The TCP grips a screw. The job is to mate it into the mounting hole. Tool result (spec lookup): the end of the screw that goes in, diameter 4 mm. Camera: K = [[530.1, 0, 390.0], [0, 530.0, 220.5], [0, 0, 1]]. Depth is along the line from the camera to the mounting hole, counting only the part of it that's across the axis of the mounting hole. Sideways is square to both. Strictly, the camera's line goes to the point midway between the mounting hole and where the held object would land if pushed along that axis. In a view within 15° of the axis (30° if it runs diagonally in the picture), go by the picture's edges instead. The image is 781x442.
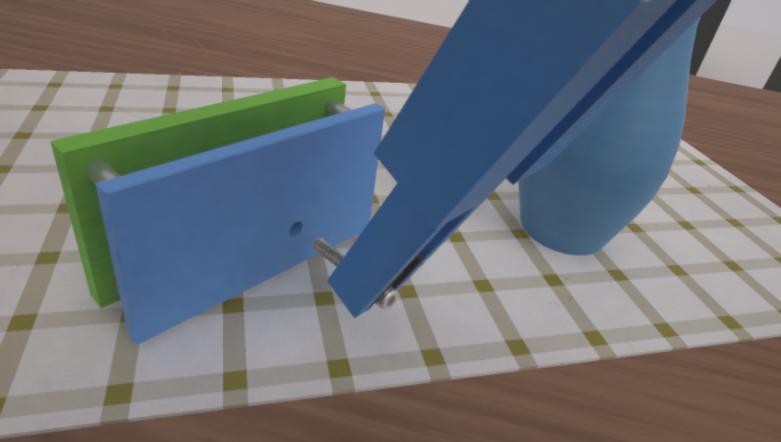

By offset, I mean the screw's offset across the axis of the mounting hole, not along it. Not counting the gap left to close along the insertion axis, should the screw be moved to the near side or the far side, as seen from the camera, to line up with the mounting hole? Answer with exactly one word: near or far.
near
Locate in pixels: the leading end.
(317, 243)
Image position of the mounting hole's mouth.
(295, 229)
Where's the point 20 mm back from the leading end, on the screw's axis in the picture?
(364, 280)
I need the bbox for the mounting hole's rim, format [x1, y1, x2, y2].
[289, 221, 302, 236]
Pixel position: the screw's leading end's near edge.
(314, 240)
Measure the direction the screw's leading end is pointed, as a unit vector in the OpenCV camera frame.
[-0.71, -0.48, 0.52]
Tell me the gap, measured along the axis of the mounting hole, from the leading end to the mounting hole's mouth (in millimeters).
8
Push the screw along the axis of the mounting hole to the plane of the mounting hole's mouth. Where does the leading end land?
(299, 229)
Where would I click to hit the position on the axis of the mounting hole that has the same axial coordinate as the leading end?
(313, 242)
